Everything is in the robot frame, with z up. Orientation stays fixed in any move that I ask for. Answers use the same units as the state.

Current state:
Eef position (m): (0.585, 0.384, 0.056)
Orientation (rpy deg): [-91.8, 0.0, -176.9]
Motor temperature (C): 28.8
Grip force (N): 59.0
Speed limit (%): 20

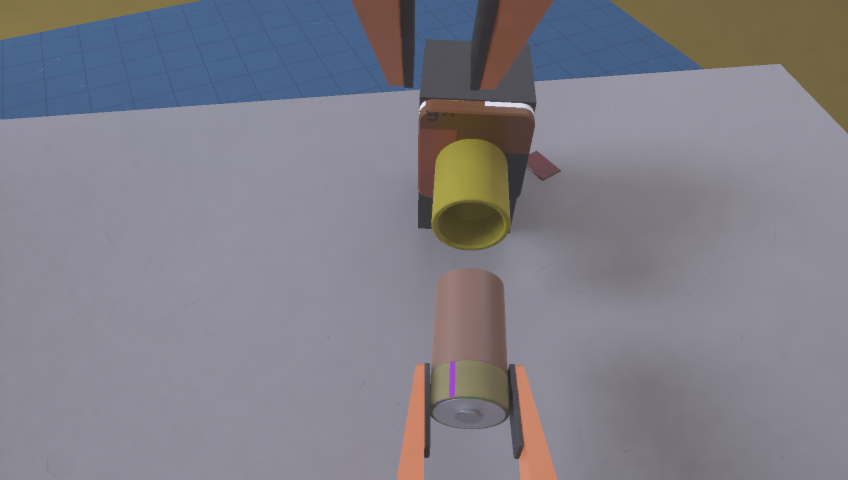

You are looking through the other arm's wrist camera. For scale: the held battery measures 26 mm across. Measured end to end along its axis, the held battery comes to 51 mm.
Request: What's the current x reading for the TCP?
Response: 0.585
